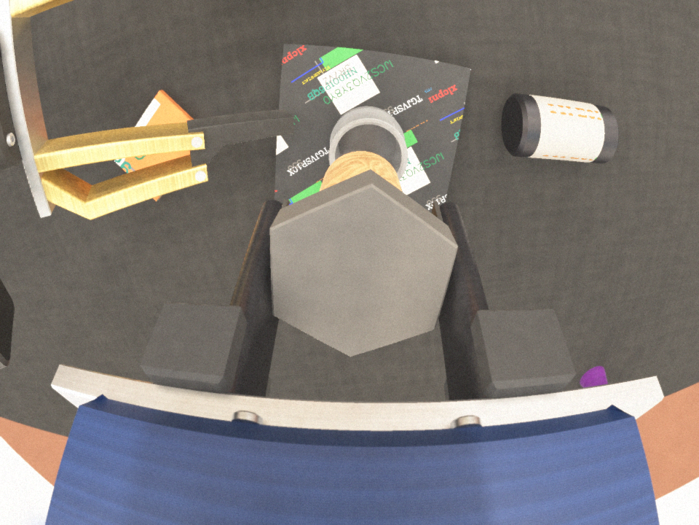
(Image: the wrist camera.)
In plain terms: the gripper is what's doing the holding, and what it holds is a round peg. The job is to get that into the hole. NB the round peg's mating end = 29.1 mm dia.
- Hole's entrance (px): [368, 157]
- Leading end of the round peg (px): [361, 188]
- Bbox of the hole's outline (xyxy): [334, 124, 401, 189]
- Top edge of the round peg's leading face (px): [361, 151]
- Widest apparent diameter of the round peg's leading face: 77 px
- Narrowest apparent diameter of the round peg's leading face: 72 px
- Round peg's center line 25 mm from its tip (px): [360, 214]
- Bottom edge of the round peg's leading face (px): [360, 224]
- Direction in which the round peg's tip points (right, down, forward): [0.03, -0.50, 0.86]
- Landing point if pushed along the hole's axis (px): [361, 169]

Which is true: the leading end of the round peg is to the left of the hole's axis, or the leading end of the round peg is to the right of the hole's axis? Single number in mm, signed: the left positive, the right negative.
3.1

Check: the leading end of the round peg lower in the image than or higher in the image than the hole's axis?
Lower

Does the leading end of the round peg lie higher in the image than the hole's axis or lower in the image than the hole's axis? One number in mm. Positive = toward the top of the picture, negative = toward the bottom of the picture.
-5.6

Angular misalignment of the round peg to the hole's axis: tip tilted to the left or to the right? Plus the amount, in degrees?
0°

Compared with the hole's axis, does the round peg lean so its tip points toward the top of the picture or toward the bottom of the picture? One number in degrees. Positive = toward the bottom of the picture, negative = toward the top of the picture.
0
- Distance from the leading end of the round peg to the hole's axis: 6.4 mm
